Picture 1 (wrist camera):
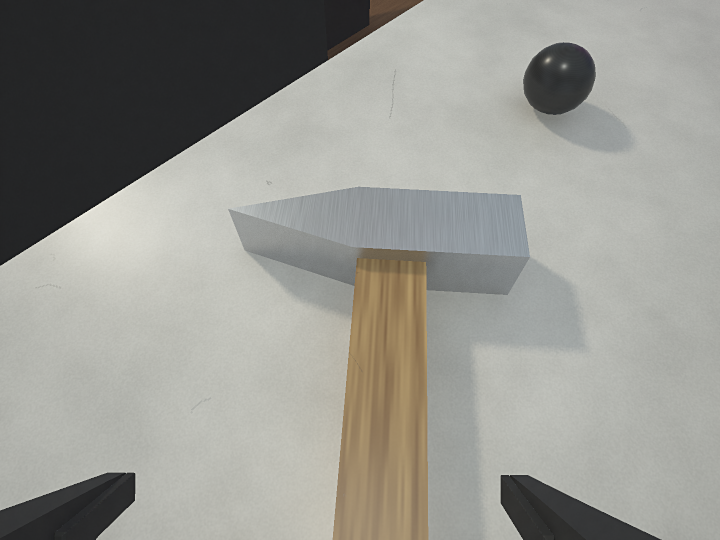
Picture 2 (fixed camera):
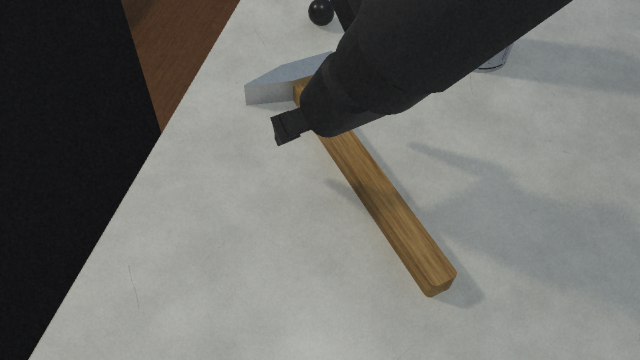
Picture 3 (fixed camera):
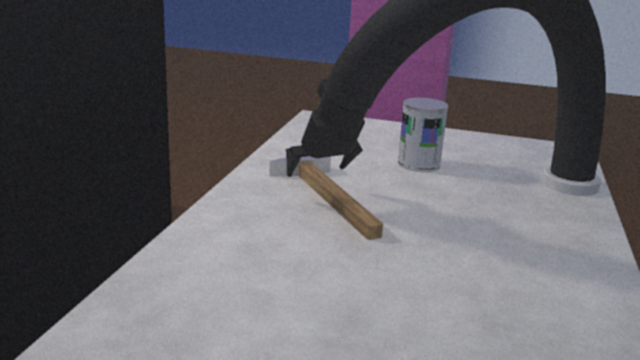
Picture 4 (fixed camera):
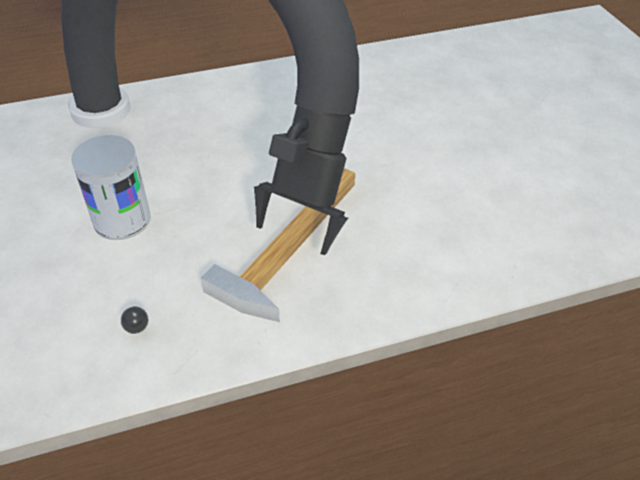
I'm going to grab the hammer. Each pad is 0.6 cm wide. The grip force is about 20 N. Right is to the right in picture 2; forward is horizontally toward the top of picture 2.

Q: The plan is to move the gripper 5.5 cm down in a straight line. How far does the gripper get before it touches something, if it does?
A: About 3.4 cm
